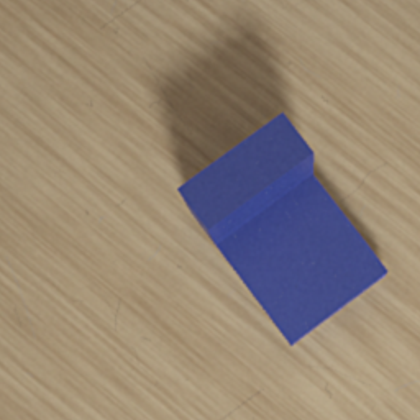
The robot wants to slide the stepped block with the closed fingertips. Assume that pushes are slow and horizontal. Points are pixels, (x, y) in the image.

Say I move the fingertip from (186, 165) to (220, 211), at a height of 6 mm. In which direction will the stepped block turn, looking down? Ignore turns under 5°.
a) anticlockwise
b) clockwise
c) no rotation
a
